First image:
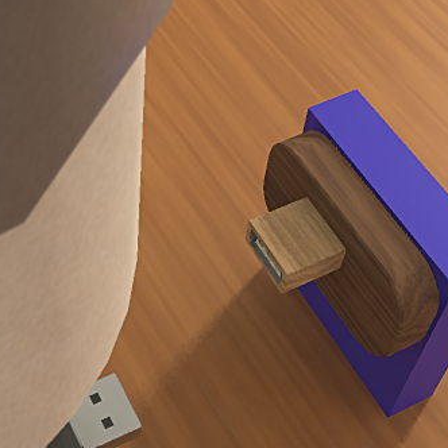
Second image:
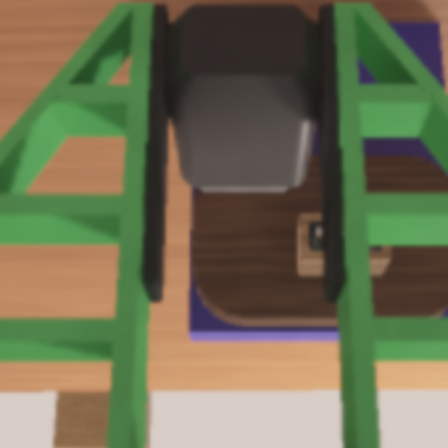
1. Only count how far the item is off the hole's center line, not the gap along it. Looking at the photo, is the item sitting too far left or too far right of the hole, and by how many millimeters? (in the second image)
Too far left, 17 mm
